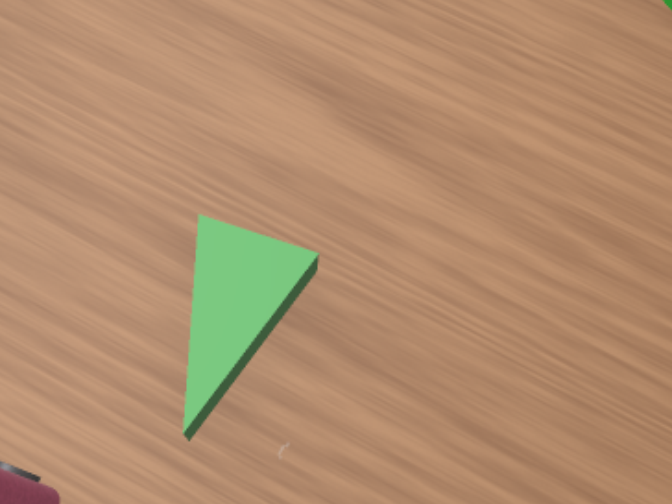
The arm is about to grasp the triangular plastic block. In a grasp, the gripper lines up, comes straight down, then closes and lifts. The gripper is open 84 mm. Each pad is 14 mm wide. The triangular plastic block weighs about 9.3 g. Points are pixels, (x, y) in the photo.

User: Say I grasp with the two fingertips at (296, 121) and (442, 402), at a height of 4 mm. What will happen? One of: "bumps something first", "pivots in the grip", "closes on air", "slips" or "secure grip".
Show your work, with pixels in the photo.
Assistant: Way in: clear.
Between the pads: nothing. They close 6 mm to the side of it.
Answer: closes on air
